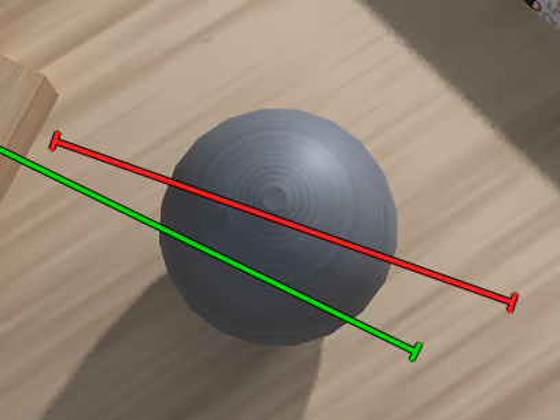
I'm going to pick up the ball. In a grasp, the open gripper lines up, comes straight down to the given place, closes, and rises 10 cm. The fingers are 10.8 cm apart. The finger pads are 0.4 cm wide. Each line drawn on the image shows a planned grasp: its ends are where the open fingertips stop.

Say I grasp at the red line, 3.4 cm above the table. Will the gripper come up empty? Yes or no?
Yes
